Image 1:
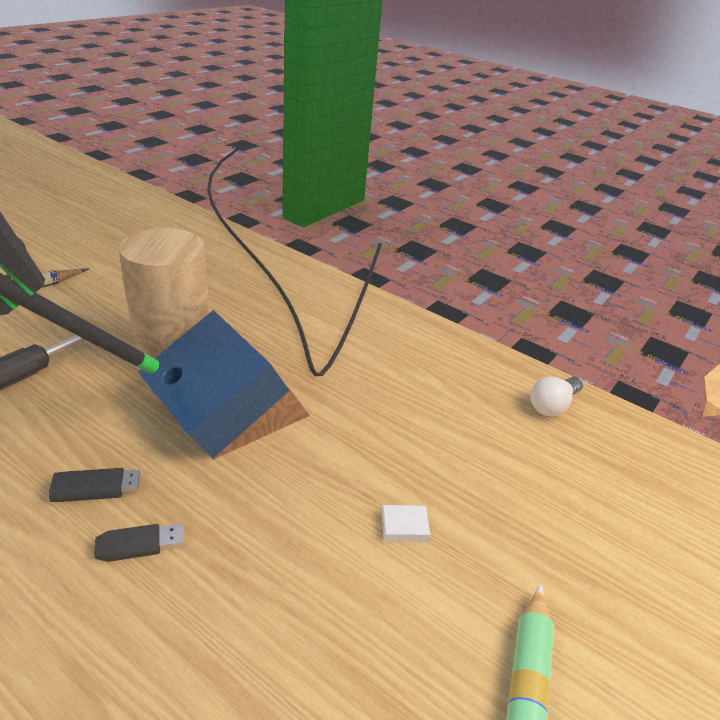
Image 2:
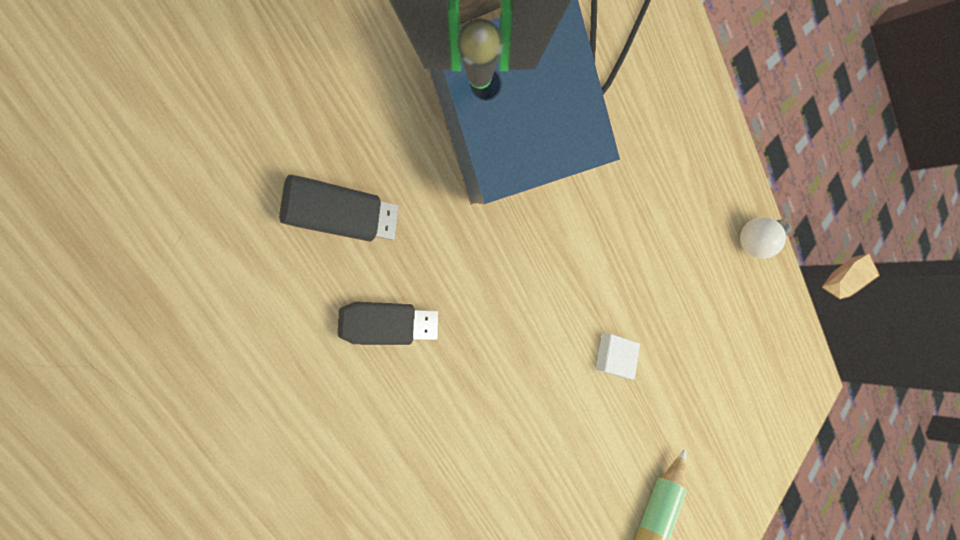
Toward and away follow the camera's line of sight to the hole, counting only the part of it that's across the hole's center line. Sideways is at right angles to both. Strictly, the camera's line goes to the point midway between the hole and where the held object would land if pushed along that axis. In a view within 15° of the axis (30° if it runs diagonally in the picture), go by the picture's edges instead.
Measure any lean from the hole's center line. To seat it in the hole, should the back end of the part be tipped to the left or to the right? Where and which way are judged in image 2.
right
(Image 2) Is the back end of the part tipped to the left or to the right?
left
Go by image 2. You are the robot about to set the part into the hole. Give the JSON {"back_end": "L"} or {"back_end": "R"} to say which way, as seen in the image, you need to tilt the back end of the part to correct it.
{"back_end": "R"}
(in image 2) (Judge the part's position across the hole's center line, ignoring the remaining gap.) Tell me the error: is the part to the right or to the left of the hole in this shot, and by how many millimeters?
To the left, 4.8 millimeters
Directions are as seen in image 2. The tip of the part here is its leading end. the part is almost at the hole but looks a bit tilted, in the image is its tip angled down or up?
its tip is angled up.
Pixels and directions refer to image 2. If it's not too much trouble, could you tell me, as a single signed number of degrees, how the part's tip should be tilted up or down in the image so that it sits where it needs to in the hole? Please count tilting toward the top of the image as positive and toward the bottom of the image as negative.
-7°
